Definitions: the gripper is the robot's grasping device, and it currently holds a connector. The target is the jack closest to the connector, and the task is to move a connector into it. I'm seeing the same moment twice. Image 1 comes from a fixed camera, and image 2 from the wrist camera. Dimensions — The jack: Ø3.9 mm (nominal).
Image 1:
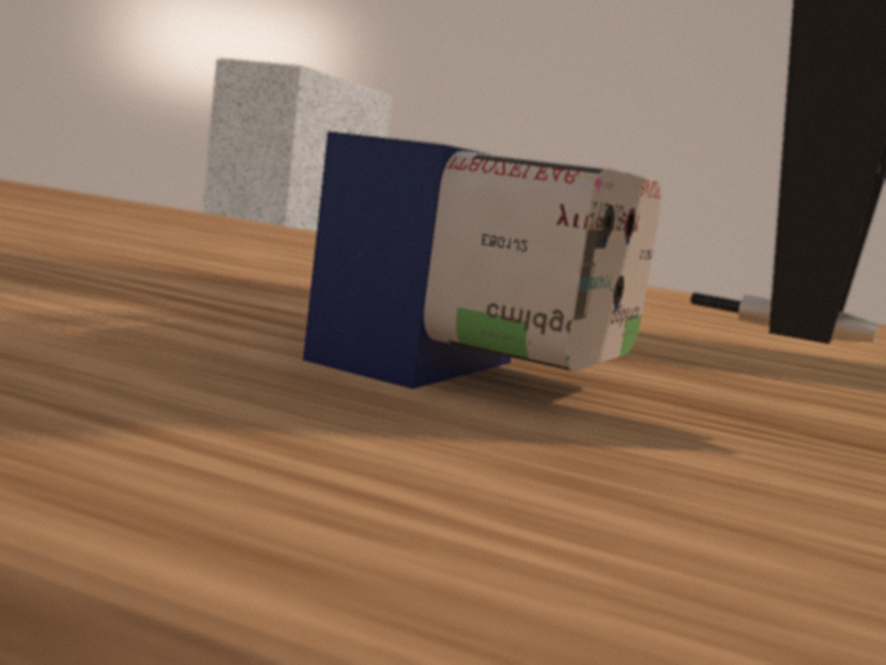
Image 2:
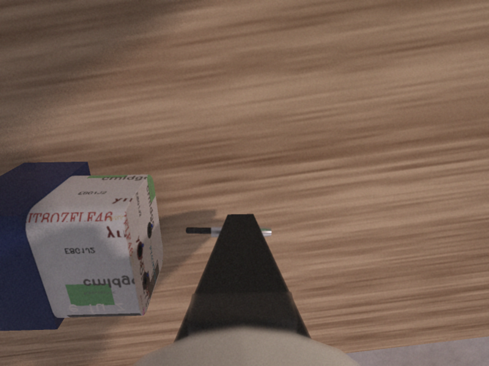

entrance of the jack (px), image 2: (149, 230)
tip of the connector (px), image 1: (691, 298)
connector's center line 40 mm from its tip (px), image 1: (845, 327)
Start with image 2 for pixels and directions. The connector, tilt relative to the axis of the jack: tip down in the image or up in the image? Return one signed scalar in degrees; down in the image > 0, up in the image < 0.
-2
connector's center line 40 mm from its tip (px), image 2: (258, 231)
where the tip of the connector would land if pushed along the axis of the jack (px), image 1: (620, 285)
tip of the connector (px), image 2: (186, 230)
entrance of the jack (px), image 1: (618, 291)
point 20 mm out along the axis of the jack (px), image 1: (687, 303)
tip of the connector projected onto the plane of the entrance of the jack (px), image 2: (148, 231)
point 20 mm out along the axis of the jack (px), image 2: (185, 229)
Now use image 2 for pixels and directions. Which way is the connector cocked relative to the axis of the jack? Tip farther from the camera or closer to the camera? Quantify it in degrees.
closer, 2 degrees
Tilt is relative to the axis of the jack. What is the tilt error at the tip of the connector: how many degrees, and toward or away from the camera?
2° toward the camera
